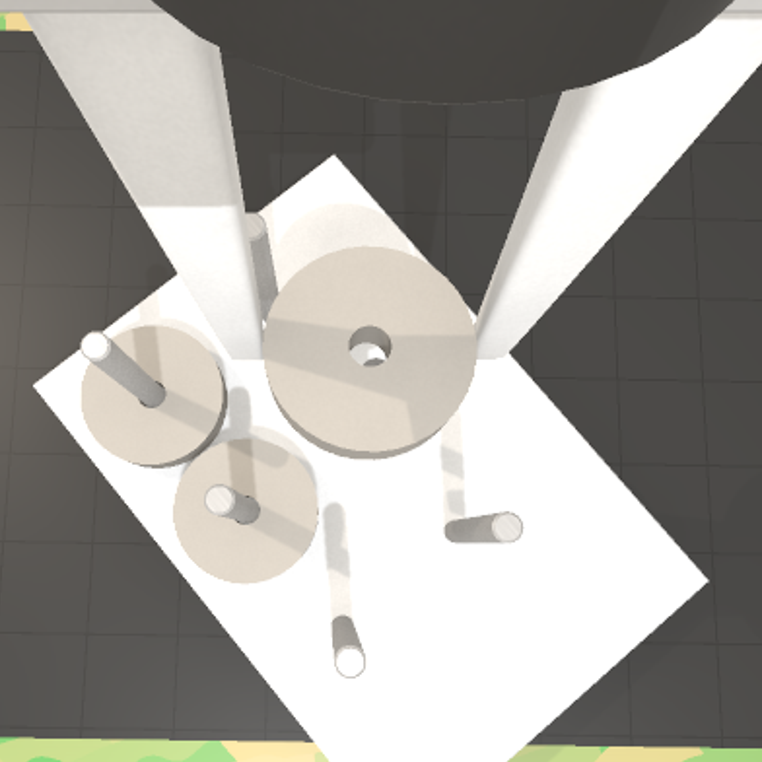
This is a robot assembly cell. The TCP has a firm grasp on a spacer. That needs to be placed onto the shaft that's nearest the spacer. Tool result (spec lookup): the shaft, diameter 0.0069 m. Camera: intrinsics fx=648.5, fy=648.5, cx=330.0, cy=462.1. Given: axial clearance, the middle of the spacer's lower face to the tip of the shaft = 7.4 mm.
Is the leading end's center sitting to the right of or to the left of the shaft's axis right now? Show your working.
Leading end at (366, 362), shaft at (376, 372)
Gap along the axis ≈ 7.4 mm
Pushed straight on, it lands at (364, 371)
Its miss has a component of 11.8 px left
Scale that way ≈ 4.49 px/mm
Offset = 11.8 / 4.49 = 2.6 mm
=> Left
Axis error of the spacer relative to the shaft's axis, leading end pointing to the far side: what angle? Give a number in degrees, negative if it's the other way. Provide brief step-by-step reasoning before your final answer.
If it were straight, the spacer would be seen about 16° from end-on
It's seen about 19° from end-on
Its top leans 19 - 16 = 3° to the far side, so its leading end points to the near side
=> -3
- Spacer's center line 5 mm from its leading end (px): (368, 354)
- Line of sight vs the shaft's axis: 16°
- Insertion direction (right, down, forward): [-0.01, 0.12, 0.99]
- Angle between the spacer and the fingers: 10°
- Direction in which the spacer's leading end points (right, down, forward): [-0.02, 0.17, 0.99]
